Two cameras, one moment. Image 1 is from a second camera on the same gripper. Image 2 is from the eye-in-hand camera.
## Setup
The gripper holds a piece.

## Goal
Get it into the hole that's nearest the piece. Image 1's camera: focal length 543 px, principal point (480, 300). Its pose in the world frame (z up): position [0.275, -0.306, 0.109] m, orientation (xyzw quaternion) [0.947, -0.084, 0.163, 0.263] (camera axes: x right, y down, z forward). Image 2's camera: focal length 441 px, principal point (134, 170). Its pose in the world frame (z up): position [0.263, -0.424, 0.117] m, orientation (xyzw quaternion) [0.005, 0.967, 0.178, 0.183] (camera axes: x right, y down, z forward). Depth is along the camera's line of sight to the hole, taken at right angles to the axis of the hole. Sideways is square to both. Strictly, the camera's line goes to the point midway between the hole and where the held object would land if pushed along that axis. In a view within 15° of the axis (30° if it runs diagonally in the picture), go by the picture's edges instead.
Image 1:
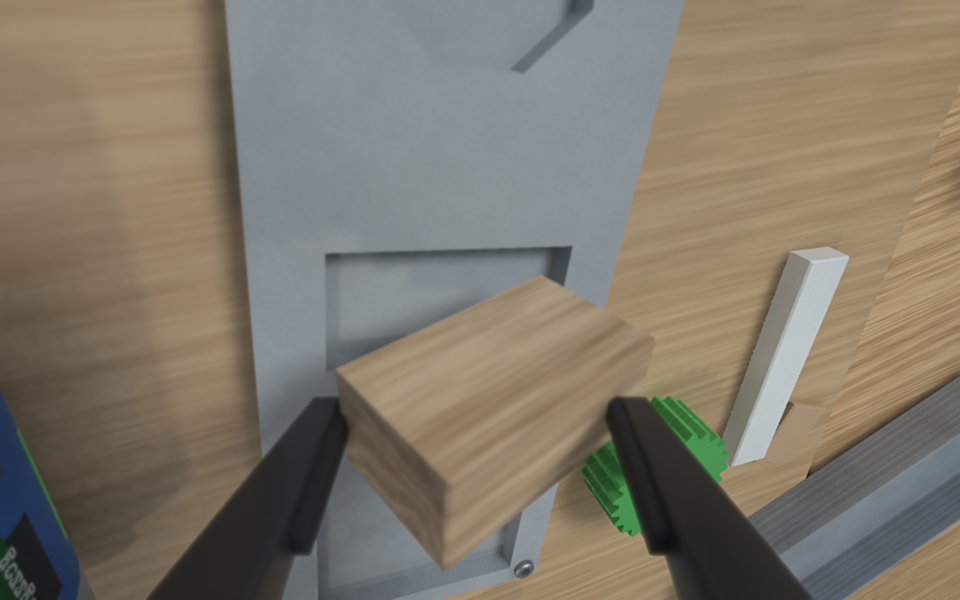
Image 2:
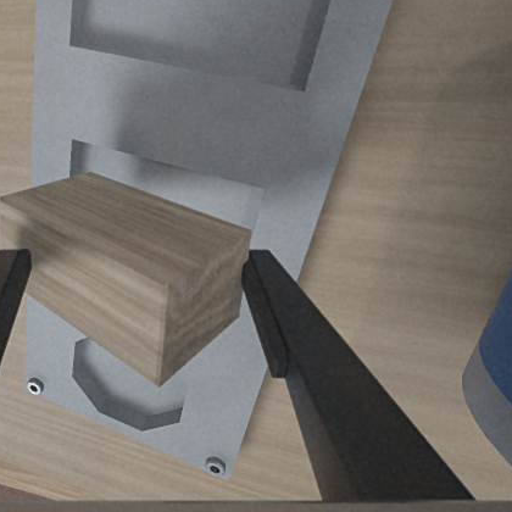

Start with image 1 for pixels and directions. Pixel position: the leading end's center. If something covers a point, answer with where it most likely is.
(449, 357)
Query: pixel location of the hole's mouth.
(453, 306)
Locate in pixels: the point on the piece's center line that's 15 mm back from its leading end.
(502, 399)
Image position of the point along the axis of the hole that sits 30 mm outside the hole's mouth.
(505, 387)
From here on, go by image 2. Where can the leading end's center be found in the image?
(158, 235)
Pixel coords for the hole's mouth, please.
(155, 207)
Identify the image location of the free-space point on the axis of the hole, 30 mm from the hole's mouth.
(113, 263)
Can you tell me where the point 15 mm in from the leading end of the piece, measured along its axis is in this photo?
(115, 256)
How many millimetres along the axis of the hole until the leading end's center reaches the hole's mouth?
16 mm
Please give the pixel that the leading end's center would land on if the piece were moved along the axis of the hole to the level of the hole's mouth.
(176, 207)
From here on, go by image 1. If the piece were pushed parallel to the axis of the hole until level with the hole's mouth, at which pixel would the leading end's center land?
(426, 315)
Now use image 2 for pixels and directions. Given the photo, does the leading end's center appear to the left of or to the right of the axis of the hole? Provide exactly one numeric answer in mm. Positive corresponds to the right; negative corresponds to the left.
5
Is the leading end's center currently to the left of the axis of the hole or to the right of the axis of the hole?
right
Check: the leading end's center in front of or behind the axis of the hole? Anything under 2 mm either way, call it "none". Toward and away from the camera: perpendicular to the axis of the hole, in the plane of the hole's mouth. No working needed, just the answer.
in front
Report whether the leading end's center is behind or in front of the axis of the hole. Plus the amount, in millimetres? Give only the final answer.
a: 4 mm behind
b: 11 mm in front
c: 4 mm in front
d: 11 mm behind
c
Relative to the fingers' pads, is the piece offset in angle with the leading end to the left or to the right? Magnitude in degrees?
right, 41.9°
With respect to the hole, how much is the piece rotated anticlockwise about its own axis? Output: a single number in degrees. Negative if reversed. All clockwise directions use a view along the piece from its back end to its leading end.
6.8
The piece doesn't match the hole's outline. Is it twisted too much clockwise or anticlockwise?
anticlockwise
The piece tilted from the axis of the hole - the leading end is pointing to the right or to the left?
right
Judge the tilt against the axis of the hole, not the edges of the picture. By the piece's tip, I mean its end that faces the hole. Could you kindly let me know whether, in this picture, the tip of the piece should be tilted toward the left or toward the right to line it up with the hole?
The tip should be tilted toward the left.
